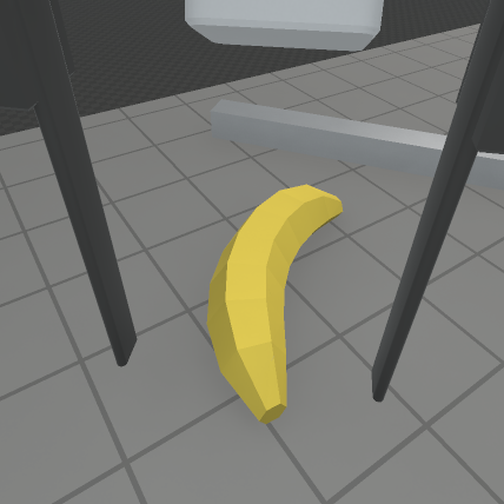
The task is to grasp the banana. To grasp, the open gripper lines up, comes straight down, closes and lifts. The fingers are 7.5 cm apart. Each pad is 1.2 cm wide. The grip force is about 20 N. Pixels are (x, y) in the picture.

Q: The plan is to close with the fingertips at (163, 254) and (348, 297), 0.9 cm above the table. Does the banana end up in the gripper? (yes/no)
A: yes
